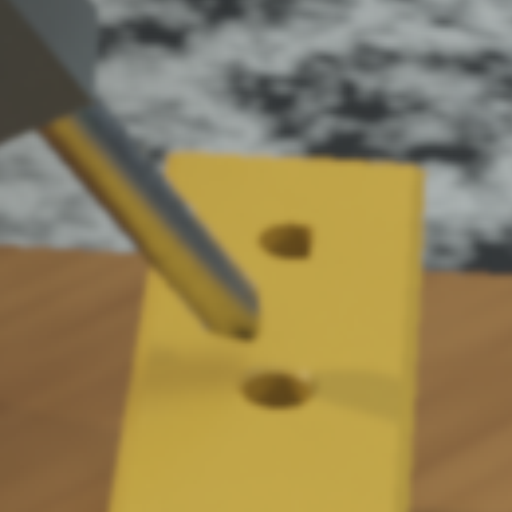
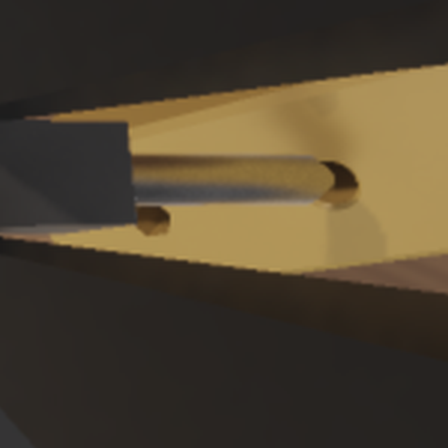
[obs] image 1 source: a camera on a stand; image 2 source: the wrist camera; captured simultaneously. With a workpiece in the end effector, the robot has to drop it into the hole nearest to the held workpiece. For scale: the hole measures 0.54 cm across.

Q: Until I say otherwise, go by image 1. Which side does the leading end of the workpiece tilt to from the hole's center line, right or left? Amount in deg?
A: Right, 31°
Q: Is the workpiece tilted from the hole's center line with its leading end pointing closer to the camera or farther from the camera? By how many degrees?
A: Farther, 15°
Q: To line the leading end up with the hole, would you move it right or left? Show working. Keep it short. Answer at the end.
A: Leading end at (251, 332), hole at (277, 386)
Gap along the axis ≈ 3.5 mm
Pushed straight in, it lands at (250, 371)
Its miss has a component of 27.4 px left
Scale that way ≈ 12.87 px/mm
Offset = 27.4 / 12.87 = 2.1 mm
So: Right
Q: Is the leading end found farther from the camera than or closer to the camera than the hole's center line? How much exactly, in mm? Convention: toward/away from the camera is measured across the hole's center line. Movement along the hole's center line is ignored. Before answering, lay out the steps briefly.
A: Image 1: leading end at (251, 332), hole at (277, 386)
Image 2: leading end at (326, 179), hole at (328, 184)
Let g be the gap along the axis, d the offset away from image 1's camera, and s the offset to the right in image 1
s ≈ -2.1 mm
In image 1 it looks 4.0 mm out along the axis: 0.83 g + 0.55 d = 4.0
In image 2 it looks -0.4 mm out along the axis: 0.56 g - 0.65 d + 0.51 s = -0.4
Solving: g = 3.5 mm, d = 2.0 mm
So: Farther, 2.0 mm
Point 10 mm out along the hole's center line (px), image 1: (281, 275)
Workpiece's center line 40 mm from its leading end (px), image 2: (9, 179)
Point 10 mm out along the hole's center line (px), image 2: (295, 231)
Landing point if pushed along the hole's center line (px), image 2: (337, 163)
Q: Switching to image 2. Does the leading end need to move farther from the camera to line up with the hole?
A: Yes
